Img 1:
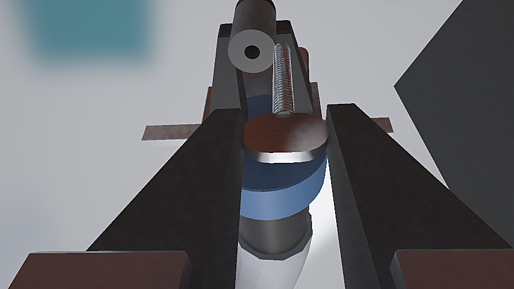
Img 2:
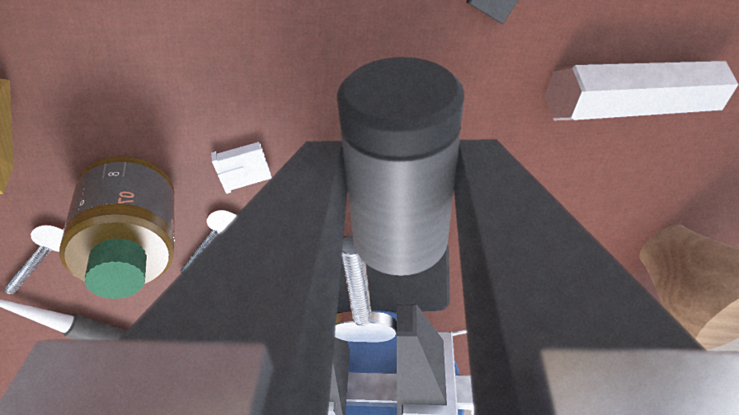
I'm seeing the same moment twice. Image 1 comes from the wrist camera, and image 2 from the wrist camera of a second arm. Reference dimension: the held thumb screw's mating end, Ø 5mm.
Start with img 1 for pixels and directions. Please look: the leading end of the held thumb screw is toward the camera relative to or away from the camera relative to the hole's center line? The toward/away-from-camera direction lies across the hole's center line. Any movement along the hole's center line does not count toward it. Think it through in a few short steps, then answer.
Tip at (281, 49), hole at (252, 52)
Gap along the axis ≈ 11.0 mm
Pushed straight in, it lands at (280, 31)
Its miss has a component of 21.4 px toward the camera
Scale that way ≈ 2.8 px/mm
Offset = 21.4 / 2.8 = 7.6 mm
=> Toward
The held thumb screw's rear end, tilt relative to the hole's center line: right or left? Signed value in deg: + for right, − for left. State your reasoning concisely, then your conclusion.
Tip at (281, 49)
30 mm back along its center line: (283, 110)
If it were straight, that would be at (283, 117)
The difference has a component of 0.8 px left
At about 4.36 px/mm, that's 0.8 / 4.36 = 0.2 mm
Its rear end leans asin(0.2 / 30) = 0° that way
=> 0
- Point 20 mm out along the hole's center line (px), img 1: (249, 88)
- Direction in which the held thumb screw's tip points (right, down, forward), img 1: [0.04, -0.67, 0.74]
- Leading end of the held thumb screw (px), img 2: (351, 244)
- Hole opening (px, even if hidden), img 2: (400, 236)
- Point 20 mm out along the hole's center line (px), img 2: (400, 298)
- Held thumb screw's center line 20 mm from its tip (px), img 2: (358, 292)
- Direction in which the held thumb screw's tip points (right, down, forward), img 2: [-0.05, -0.62, -0.78]
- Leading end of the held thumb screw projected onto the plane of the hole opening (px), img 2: (347, 207)
